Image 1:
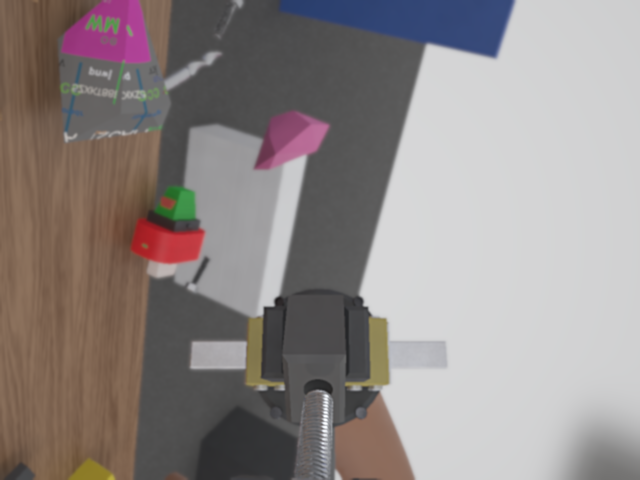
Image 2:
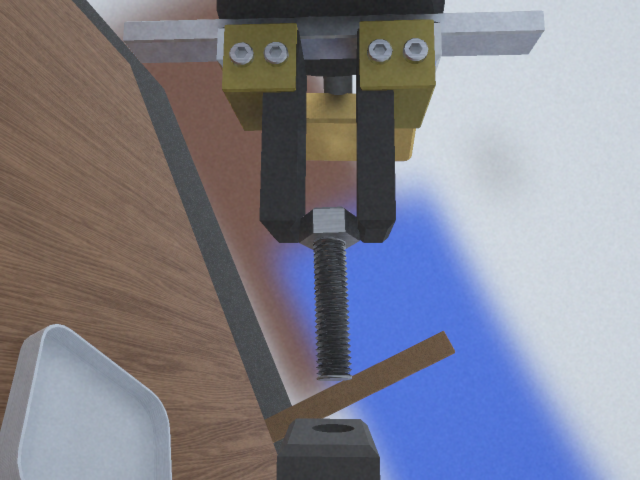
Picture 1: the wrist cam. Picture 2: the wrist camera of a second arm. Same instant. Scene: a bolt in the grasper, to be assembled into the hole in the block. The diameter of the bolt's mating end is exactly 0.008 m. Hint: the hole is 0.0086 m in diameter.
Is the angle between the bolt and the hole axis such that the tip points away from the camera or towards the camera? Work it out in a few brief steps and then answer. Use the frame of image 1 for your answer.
Tip at (318, 401)
20 mm back along its center line: (313, 458)
If it were straight, that would be at (317, 470)
The difference has a component of 10.0 px towards the camera
At about 2.67 px/mm, that's 10.0 / 2.67 = 3.7 mm
Its tail end leans asin(3.7 / 20) = 11° that way, so its tip points away from the camera
Final answer: away
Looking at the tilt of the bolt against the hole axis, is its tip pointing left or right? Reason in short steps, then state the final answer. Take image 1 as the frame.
Tip at (318, 401)
20 mm back along its center line: (313, 458)
If it were straight, that would be at (317, 470)
The difference has a component of 3.7 px left
At about 4.34 px/mm, that's 3.7 / 4.34 = 0.9 mm
Its tail end leans asin(0.9 / 20) = 3° that way, so its tip points right
Final answer: right
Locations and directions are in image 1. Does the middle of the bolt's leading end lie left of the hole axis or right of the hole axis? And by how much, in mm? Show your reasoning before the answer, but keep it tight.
Tip at (318, 401), hole at (318, 389)
Gap along the axis ≈ 9.0 mm
Pushed straight in, it lands at (318, 376)
Its miss has a component of 0.5 px right
Scale that way ≈ 3.53 px/mm
Offset = 0.5 / 3.53 = 0.1 mm
Final answer: right, 0.1 mm
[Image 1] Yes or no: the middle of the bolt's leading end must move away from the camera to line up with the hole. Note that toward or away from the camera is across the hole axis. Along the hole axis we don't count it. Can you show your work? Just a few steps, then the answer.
Image 1: tip at (318, 401), hole at (318, 389)
Image 2: tip at (334, 379), hole at (333, 428)
Let g be the gap along the axis, d the offset away from image 1's camera, and s the offset to the right in image 1
s ≈ 0.1 mm
In image 1 it looks 3.0 mm out along the axis: 0.75 g + 0.66 d = 3.0
In image 2 it looks 9.8 mm out along the axis: 0.98 g - 0.19 d = 9.8
Solving: g = 8.9 mm, d = -5.6 mm
Final answer: yes
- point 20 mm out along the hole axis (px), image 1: (316, 451)
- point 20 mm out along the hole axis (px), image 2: (333, 327)
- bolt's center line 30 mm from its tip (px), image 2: (329, 248)
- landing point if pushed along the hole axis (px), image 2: (334, 423)
